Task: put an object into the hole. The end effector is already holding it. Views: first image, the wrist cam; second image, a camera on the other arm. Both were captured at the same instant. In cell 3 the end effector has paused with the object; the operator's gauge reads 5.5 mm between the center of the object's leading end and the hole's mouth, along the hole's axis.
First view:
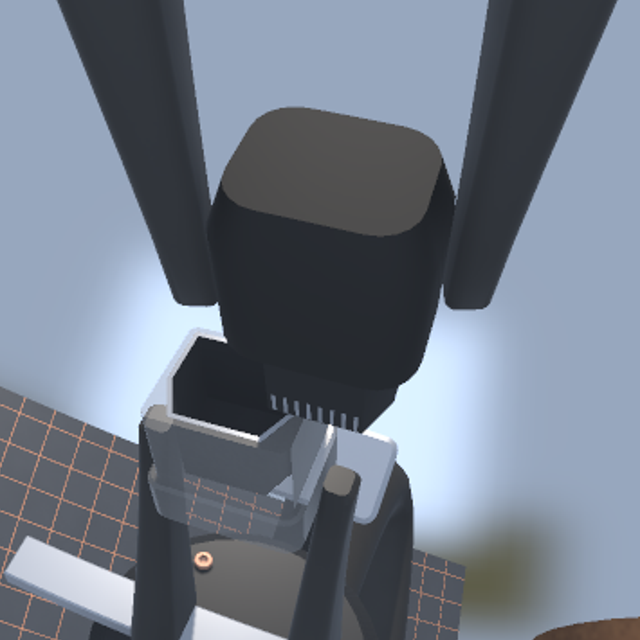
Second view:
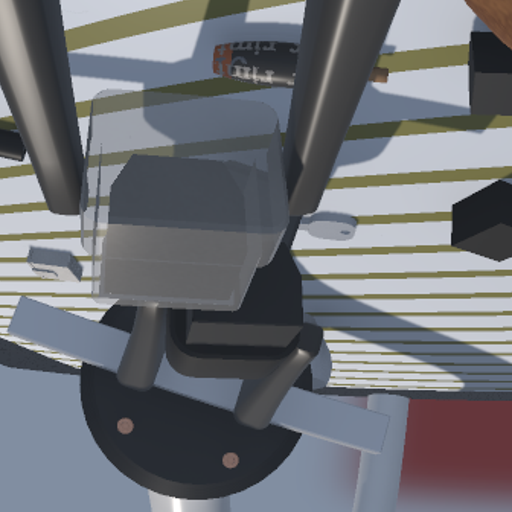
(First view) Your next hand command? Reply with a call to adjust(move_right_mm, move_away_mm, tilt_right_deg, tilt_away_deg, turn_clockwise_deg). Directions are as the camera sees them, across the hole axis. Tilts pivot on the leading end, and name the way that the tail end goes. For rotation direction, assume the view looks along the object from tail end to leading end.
adjust(-13.1, 4.3, 1, 10, 1)
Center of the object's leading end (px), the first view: (331, 376)
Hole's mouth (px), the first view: (235, 385)
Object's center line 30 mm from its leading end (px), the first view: (332, 217)
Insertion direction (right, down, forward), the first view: [-0.01, 0.71, 0.71]
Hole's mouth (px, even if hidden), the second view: (167, 253)
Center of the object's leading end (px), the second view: (248, 281)
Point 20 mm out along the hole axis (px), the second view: (156, 311)
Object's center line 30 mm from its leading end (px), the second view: (224, 330)
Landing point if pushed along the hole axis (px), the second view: (255, 263)
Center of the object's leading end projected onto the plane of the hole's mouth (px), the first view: (330, 403)
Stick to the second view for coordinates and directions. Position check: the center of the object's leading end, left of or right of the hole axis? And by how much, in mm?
Right, 13.5 mm
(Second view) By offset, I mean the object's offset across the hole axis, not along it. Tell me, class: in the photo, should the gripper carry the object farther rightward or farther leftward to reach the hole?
It should carry it farther leftward.
